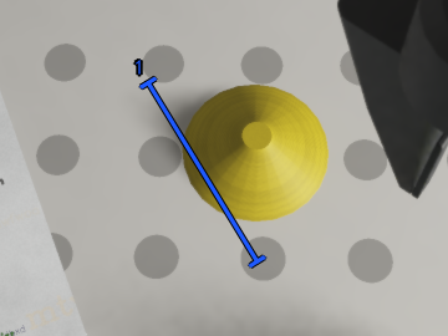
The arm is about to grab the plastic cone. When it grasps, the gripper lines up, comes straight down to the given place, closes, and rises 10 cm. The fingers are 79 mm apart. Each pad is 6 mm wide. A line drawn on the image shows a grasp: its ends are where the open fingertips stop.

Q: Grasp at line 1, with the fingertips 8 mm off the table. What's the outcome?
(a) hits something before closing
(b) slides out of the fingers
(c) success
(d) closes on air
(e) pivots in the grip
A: d
